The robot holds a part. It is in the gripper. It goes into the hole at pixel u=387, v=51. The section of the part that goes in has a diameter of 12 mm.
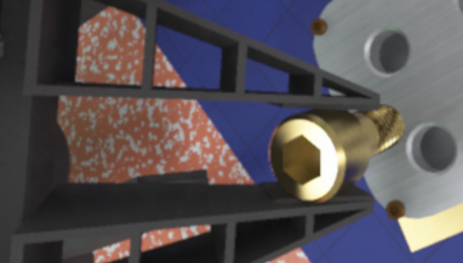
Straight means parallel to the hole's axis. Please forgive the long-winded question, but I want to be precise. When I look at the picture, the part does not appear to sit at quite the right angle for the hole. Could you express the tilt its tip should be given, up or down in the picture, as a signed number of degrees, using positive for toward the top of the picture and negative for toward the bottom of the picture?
-9°
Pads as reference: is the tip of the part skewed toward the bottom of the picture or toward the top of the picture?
Up
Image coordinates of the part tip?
[385, 125]
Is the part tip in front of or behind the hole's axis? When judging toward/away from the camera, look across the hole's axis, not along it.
In front
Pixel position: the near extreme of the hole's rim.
[407, 52]
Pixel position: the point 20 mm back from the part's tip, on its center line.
[347, 140]
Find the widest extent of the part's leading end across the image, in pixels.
43
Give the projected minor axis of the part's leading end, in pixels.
38
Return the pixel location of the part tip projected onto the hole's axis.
[372, 48]
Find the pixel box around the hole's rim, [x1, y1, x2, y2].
[367, 29, 407, 73]
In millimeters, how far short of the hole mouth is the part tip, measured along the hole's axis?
9 mm
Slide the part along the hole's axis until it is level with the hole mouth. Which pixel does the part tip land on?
[399, 124]
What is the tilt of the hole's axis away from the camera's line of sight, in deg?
26
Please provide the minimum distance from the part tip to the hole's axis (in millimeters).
21
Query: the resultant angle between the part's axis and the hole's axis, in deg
9
